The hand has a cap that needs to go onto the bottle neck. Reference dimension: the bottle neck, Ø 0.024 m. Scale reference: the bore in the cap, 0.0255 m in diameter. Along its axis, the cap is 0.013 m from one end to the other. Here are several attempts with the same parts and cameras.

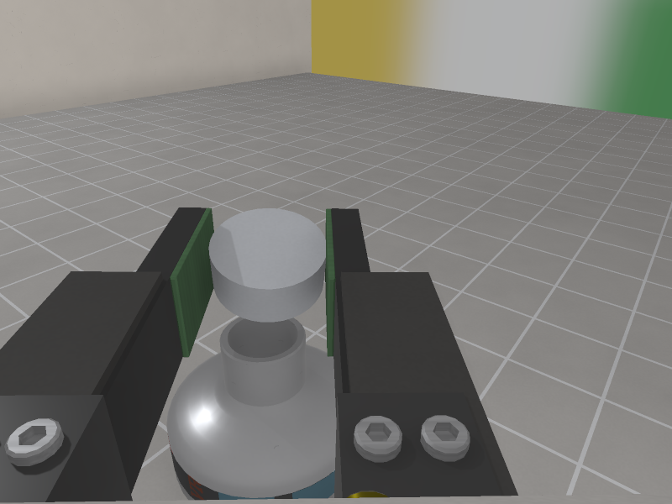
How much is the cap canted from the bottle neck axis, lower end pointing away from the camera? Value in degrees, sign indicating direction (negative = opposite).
16
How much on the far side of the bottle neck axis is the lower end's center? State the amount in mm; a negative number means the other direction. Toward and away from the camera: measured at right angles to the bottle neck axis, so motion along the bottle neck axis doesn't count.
3.8
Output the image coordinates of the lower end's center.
[269, 279]

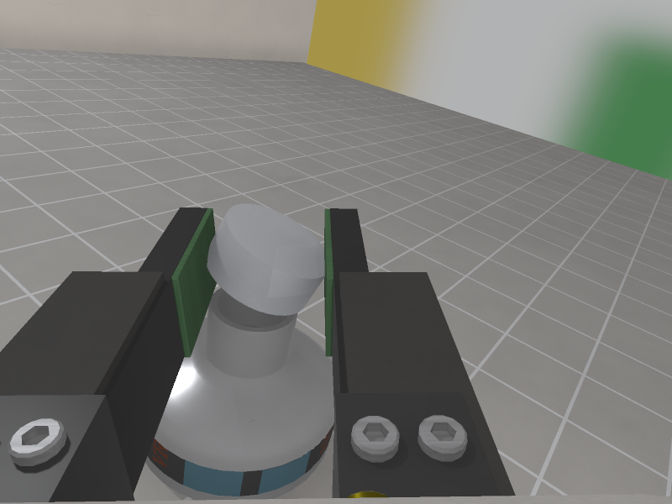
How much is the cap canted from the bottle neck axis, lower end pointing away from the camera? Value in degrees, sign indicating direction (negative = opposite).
1
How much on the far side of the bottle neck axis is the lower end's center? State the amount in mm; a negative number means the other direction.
2.1
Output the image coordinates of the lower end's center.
[258, 276]

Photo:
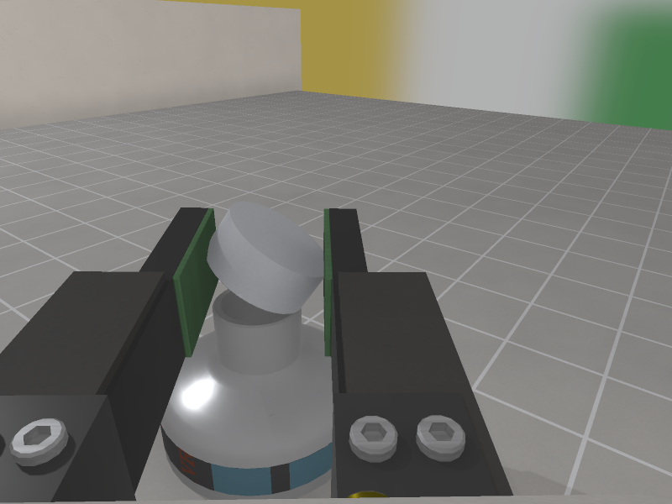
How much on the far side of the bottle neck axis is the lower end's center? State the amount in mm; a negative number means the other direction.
0.2
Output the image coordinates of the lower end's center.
[256, 274]

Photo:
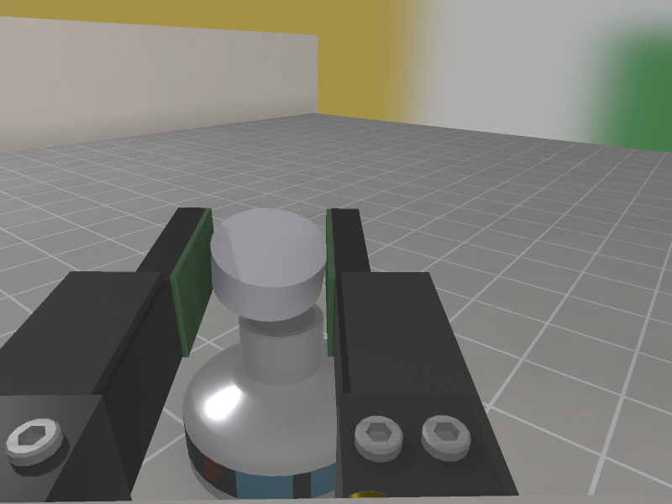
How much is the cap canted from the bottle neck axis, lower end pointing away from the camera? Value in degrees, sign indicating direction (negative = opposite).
20
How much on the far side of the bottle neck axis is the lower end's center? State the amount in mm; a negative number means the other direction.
-0.1
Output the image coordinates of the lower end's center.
[268, 279]
